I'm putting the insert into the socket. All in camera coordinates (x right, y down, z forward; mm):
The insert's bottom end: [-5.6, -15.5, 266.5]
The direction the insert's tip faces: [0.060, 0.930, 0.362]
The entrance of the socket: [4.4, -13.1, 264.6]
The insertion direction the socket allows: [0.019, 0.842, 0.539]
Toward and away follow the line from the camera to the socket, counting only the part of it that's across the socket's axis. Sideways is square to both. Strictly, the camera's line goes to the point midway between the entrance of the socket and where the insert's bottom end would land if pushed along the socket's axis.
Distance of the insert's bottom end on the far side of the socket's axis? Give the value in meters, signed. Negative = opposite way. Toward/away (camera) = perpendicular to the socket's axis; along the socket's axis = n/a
+0.0030
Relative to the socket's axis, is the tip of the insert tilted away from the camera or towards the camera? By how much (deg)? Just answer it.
Towards, 11°
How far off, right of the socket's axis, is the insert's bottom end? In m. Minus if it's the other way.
-0.0100
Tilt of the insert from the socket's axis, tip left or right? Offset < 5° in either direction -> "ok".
ok
